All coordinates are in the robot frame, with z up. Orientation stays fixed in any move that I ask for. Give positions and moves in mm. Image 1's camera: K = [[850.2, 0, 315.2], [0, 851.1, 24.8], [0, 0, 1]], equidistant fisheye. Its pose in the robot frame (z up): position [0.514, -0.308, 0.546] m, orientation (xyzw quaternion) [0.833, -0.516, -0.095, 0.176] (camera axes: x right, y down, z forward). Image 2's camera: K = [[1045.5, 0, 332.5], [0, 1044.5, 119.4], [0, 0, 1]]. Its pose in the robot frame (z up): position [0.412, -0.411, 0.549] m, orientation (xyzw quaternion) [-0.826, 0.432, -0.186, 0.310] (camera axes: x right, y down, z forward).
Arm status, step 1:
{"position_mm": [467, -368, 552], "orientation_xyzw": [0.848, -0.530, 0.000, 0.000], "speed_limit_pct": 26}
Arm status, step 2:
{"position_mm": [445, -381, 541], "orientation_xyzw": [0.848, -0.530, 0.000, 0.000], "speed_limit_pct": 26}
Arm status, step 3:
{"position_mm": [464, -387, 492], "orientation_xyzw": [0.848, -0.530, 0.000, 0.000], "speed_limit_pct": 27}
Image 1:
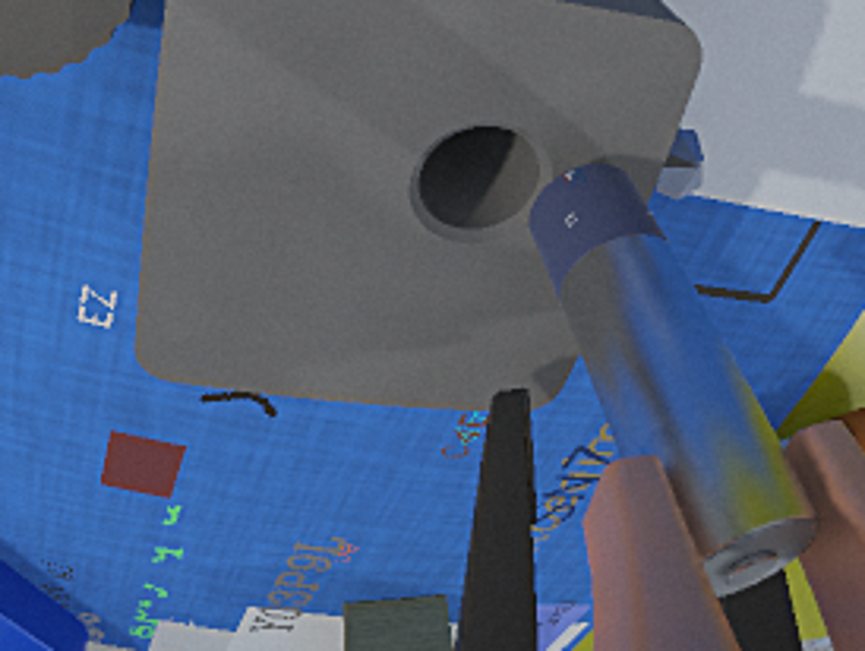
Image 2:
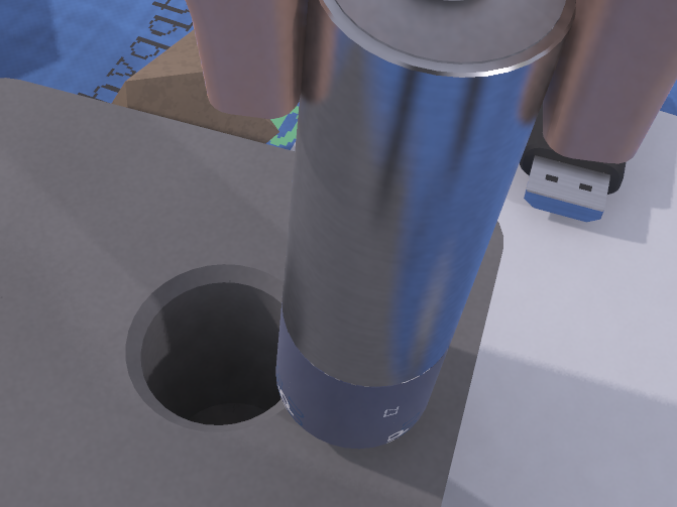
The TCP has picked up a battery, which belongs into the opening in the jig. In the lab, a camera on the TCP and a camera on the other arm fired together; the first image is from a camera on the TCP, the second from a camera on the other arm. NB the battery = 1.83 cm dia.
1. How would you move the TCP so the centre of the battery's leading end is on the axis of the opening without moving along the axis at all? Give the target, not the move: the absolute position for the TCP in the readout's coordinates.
[460, -371, 492]
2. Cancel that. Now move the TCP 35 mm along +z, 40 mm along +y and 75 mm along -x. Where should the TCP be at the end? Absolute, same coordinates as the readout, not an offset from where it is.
[389, -347, 527]
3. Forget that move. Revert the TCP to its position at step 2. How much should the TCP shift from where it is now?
[-19, 6, 49]
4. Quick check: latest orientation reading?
[0.848, -0.530, 0.000, 0.000]
